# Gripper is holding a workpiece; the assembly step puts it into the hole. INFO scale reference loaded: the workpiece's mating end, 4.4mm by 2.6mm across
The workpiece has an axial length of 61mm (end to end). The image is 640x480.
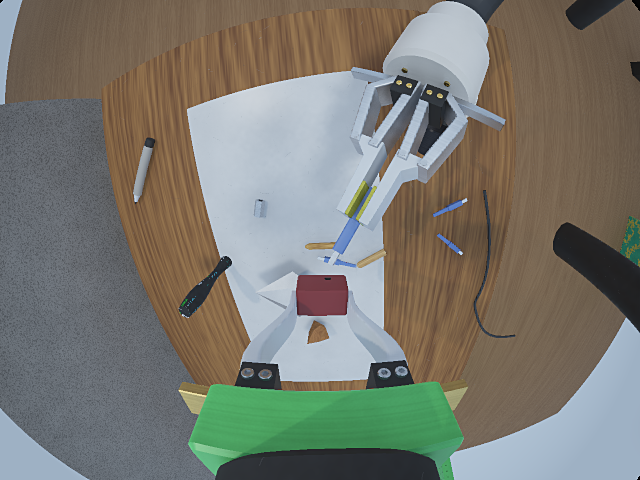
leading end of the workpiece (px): [330, 264]
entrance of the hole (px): [327, 278]
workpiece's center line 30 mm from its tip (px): [351, 226]
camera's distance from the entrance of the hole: 17.7 cm
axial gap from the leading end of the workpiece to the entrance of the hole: 12 mm
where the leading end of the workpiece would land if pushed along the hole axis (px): [329, 279]
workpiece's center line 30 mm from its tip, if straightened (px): [331, 223]
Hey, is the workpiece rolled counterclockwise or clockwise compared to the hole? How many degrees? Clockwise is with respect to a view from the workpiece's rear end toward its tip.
Hard to tell from this view: probably between 43 degrees clockwise and 30 degrees counterclockwise. I'd look again from closer, or from another side.
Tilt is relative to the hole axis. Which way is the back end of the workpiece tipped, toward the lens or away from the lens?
Away from the lens
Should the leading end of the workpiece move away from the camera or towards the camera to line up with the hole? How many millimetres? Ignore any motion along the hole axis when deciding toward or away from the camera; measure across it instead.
away, 1 mm
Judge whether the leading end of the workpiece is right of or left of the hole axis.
right
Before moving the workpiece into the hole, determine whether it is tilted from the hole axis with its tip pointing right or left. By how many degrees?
left, 28 degrees
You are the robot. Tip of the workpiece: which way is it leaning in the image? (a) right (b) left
b
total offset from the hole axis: 1 mm
